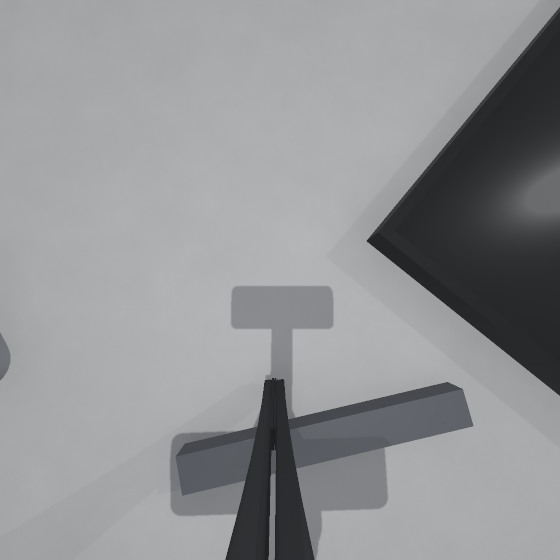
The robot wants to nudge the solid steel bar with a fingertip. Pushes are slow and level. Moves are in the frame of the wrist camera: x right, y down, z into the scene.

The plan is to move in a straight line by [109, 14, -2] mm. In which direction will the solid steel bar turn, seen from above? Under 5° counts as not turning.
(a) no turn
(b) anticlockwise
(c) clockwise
c

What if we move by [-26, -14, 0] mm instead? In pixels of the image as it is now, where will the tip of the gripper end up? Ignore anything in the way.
[234, 364]

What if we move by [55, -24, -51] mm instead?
[394, 382]

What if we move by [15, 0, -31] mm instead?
[301, 412]

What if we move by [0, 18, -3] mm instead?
[274, 416]
